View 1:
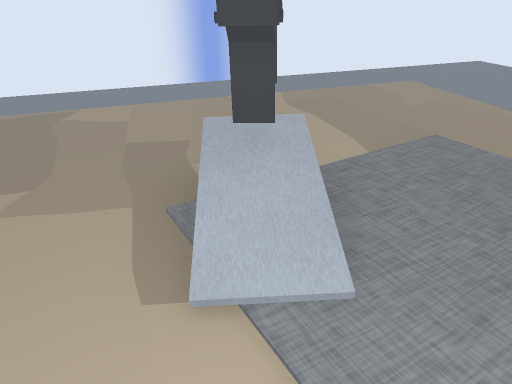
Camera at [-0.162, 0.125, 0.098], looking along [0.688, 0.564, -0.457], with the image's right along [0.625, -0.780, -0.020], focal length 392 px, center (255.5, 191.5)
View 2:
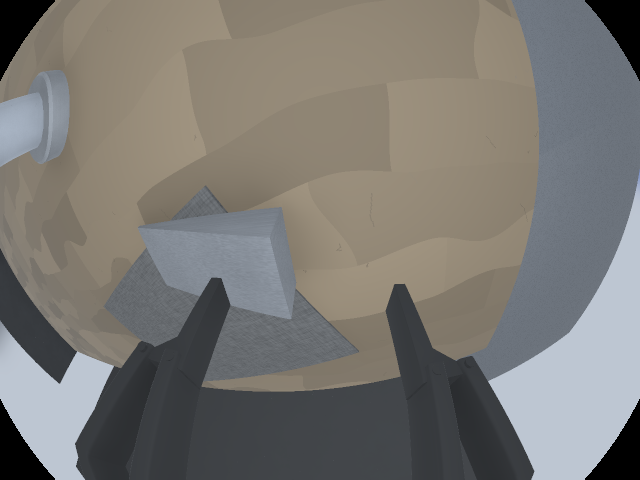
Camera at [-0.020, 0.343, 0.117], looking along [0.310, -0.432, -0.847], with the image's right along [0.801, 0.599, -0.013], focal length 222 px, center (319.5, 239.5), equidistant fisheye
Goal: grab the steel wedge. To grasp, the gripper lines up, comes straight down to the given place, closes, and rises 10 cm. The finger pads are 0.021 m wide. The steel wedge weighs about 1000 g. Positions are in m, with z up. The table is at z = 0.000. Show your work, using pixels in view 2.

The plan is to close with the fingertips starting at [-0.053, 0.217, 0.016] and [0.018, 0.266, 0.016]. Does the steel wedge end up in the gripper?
Open fingertips: [174, 262] and [296, 270]
Their height above the table: 0.016 m
Way in: clear.
The fingers overlap it by 0.017 m from their tips.
They meet a corner or a slope.
That's too steep for friction to hold.
Answer: No.
